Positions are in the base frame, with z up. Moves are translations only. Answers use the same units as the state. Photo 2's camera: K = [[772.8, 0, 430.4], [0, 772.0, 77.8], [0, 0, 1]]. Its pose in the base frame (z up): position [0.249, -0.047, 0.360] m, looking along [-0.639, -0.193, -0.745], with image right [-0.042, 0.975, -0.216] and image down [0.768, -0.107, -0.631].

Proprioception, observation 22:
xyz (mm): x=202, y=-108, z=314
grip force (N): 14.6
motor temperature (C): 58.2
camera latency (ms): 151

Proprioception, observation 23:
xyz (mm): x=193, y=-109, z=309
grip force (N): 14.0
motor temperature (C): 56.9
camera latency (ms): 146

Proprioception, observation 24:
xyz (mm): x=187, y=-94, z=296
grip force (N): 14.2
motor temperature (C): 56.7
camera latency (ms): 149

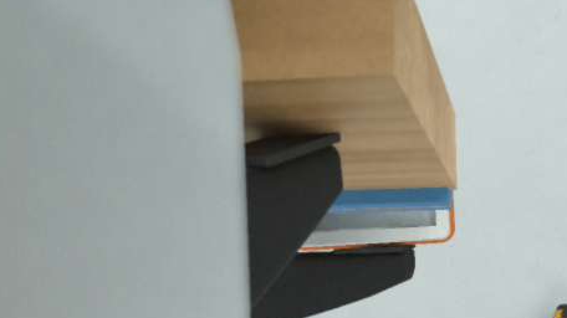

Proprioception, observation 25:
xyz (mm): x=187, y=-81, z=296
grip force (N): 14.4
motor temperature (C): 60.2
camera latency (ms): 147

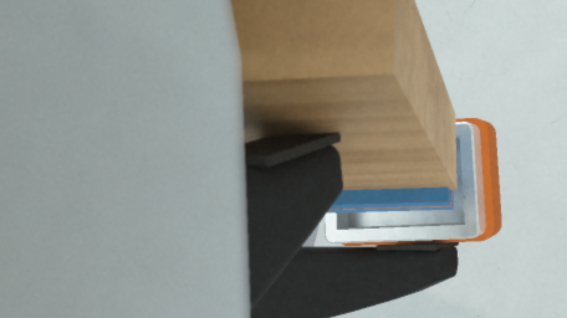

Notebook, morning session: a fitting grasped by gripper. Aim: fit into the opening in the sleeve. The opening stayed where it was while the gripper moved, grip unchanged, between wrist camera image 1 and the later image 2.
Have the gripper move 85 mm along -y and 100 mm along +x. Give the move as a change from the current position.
x=100, y=-85, z=0

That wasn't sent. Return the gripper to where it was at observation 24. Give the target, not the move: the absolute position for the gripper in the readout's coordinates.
x=187, y=-94, z=296
